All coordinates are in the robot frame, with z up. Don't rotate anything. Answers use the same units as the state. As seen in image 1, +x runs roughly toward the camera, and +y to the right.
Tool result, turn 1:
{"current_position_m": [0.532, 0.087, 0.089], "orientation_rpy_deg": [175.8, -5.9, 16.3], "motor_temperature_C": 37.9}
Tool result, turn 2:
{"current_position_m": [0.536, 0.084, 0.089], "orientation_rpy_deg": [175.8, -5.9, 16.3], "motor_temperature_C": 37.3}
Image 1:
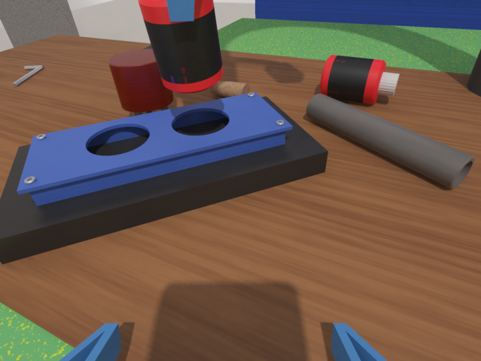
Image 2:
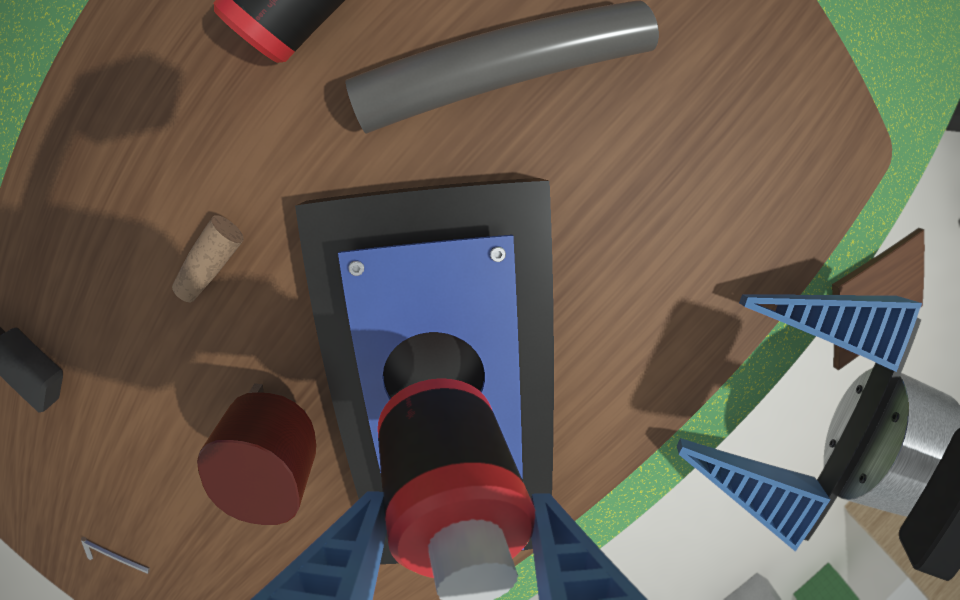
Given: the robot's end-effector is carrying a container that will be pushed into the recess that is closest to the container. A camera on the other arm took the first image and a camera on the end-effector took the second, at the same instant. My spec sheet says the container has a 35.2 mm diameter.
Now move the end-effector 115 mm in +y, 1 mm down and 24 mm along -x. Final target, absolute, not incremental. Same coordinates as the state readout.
[0.512, 0.199, 0.088]
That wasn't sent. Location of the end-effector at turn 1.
[0.532, 0.087, 0.089]
